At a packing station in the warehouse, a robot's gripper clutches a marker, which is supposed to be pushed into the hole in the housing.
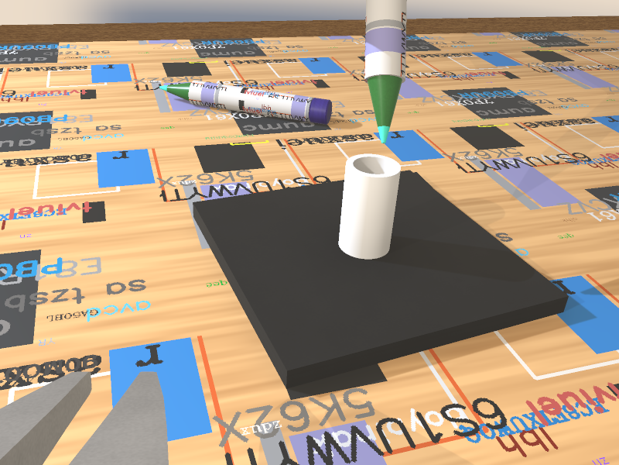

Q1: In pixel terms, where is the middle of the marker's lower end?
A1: (383, 143)
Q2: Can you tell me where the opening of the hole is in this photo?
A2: (373, 165)
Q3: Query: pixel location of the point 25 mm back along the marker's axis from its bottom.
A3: (384, 82)
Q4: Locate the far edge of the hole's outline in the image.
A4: (374, 157)
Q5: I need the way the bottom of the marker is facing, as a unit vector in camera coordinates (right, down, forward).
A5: [-0.03, 1.00, -0.05]
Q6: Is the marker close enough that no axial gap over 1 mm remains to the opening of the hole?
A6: No
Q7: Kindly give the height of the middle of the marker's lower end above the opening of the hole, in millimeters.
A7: 10.6
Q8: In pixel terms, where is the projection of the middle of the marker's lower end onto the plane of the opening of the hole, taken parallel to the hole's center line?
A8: (380, 166)
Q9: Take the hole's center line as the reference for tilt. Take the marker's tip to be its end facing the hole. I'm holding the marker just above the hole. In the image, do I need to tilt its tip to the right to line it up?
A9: No
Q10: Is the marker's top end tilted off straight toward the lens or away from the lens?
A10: Away from the lens, 34 degrees.
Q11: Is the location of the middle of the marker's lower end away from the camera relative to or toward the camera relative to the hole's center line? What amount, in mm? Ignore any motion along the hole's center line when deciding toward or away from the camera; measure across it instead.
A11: 0.6 mm toward
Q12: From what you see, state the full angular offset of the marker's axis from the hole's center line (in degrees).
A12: 34
